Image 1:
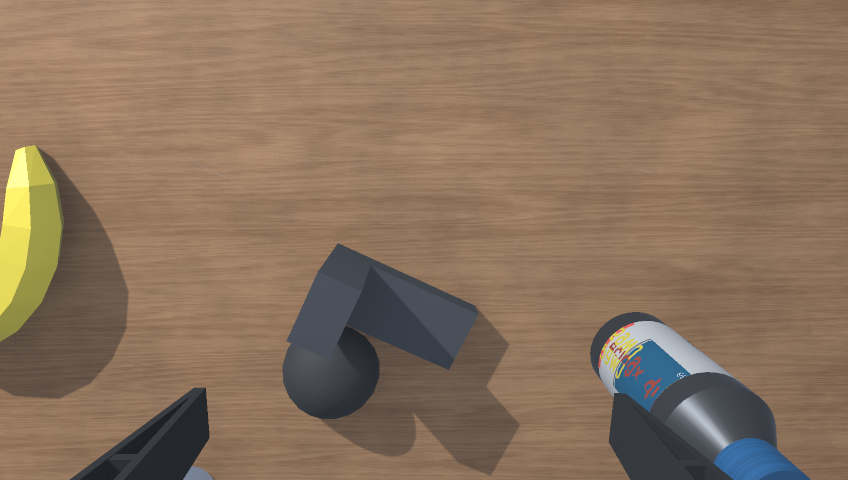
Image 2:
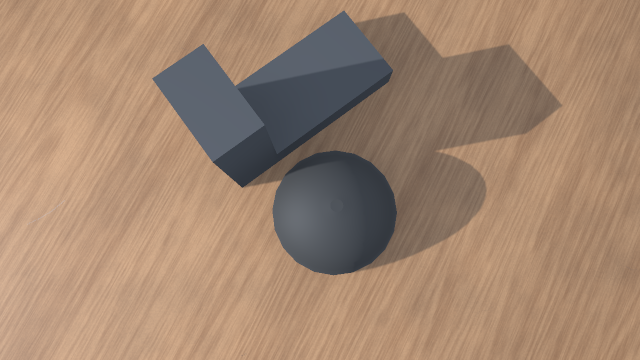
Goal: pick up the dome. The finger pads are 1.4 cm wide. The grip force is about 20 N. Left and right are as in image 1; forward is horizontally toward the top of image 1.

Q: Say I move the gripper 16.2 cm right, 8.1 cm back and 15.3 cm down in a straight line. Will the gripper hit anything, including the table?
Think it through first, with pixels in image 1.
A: Path of the gripper's tip: (411, 415) to (690, 392)
Height above the table: 17.6 cm to 2.4 cm
After 11.7 cm, a finger hits the bottle at (729, 415).
Answer: Yes.
